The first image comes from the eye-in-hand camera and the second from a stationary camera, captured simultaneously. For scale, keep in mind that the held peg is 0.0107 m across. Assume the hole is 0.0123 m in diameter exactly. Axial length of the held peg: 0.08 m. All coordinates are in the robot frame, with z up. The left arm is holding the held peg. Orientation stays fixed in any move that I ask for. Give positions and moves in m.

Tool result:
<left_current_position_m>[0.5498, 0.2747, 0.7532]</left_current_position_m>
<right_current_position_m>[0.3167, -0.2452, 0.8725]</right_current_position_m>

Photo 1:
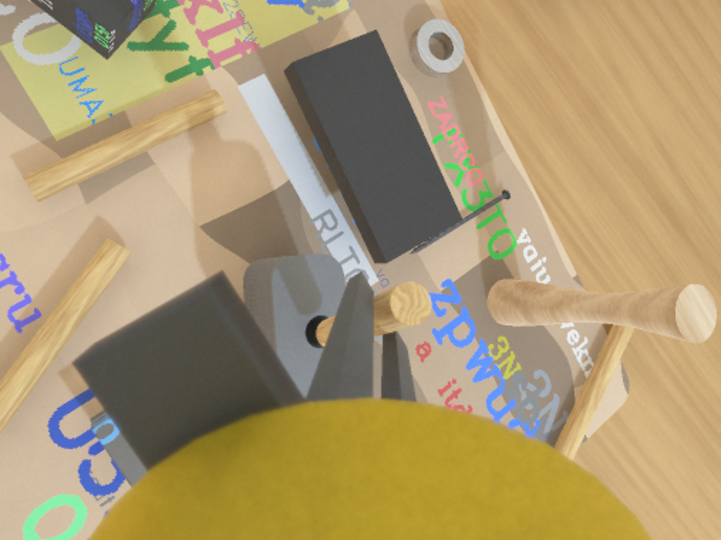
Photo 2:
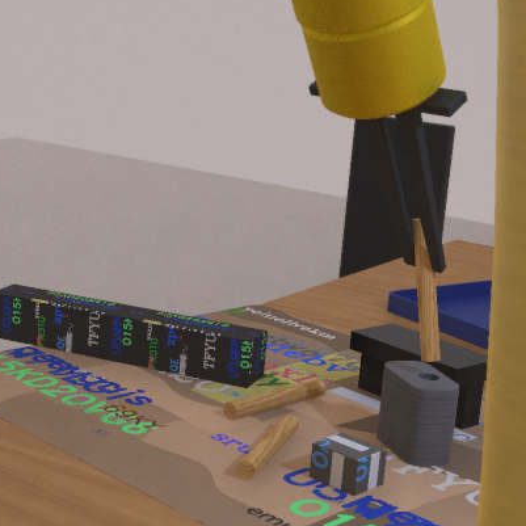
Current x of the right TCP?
0.3167
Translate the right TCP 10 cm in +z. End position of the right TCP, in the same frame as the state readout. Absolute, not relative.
[0.3167, -0.2452, 0.9725]
